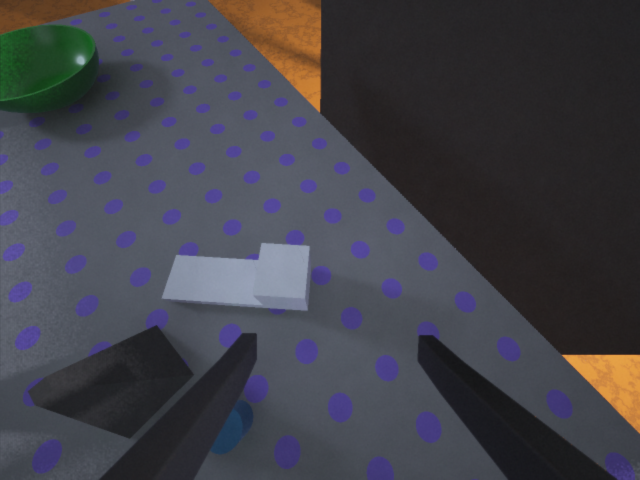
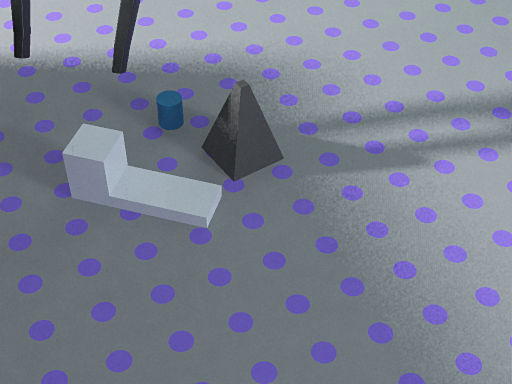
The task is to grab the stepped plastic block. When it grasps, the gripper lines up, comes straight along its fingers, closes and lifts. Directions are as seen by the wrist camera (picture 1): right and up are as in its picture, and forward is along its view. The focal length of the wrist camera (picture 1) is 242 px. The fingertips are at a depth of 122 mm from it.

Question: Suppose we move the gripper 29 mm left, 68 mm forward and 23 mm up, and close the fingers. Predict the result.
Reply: It's held firmly, and lifts cleanly.

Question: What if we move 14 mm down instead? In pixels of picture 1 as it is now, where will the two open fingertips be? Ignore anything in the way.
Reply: (257, 374) and (417, 376)

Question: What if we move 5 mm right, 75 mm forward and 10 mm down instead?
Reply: (287, 319) and (387, 320)

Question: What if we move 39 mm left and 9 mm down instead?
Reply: (178, 364) and (340, 366)
